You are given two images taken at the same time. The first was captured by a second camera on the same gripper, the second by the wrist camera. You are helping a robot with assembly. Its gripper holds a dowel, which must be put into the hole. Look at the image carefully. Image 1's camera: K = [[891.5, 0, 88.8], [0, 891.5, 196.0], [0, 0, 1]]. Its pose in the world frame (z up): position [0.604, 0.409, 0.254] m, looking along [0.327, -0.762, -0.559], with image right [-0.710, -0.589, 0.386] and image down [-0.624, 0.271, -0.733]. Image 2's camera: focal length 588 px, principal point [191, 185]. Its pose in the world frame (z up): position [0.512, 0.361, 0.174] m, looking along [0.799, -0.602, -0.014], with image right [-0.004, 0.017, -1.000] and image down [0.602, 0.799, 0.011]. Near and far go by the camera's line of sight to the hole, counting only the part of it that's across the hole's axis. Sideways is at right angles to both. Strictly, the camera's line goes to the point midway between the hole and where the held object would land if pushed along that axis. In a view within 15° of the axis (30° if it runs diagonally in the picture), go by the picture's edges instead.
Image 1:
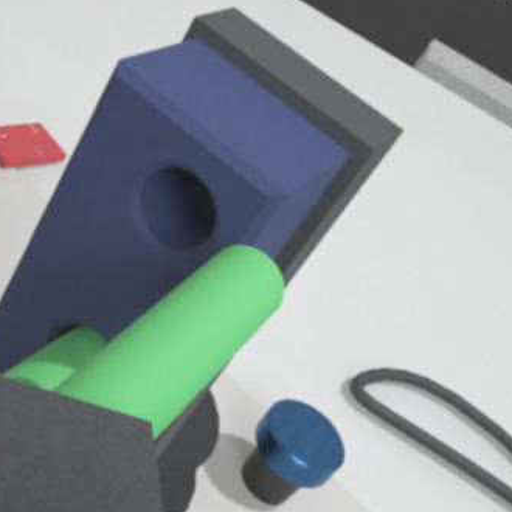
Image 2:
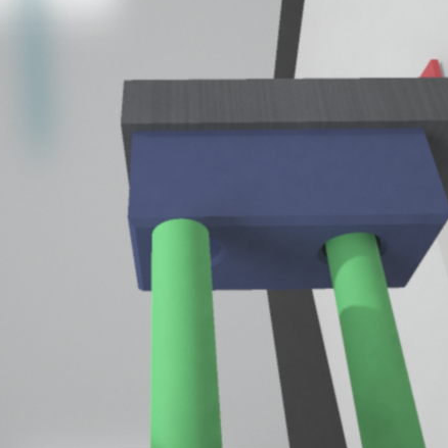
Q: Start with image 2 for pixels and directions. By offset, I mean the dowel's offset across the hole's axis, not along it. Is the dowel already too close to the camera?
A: Yes
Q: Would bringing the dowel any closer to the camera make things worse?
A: Yes
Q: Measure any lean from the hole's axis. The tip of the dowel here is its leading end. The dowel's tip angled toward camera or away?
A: away
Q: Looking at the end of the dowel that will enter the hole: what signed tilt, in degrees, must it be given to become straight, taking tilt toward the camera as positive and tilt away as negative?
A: 3°
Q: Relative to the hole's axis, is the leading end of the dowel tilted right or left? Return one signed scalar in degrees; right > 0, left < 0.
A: -1
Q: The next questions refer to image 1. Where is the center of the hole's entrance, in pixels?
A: [173, 211]
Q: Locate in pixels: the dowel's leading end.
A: [246, 282]
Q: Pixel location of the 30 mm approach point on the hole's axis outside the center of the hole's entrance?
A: [66, 269]
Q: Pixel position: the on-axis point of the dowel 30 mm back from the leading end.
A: [150, 372]
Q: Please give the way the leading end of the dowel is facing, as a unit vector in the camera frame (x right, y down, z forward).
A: [0.56, -0.32, 0.77]
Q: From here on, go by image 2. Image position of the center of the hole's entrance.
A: [191, 253]
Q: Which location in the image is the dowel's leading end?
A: [180, 235]
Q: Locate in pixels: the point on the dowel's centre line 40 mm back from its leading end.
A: [185, 416]
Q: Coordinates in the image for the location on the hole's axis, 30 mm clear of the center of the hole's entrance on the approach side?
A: [194, 368]
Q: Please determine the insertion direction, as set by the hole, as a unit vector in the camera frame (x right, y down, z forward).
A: [-0.02, -0.80, 0.60]
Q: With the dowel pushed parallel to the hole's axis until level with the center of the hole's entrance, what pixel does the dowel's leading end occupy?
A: [180, 213]
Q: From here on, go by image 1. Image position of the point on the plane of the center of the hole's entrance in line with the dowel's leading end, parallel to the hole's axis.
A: [263, 269]
